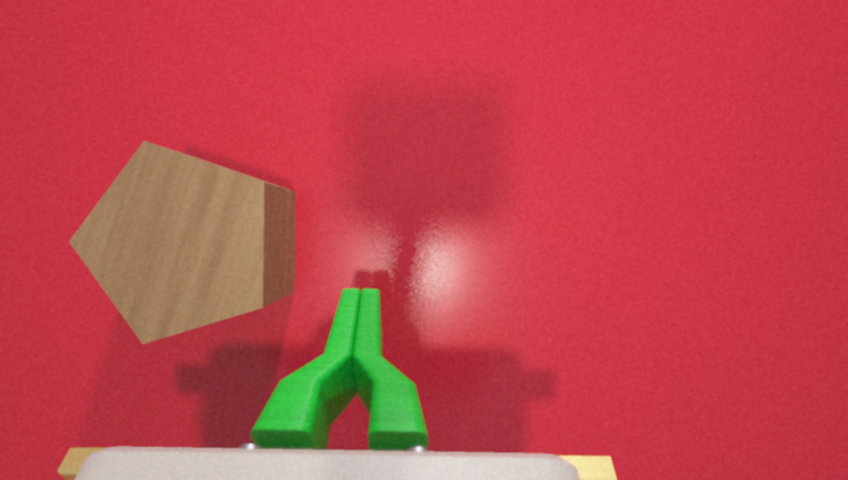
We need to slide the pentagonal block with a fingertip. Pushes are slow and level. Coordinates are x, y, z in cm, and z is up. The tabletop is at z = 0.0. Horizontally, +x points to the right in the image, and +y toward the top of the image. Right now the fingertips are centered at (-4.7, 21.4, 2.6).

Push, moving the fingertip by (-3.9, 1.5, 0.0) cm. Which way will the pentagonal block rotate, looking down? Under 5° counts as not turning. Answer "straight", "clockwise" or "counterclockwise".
straight

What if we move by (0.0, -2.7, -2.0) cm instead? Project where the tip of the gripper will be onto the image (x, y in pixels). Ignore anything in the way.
(370, 381)
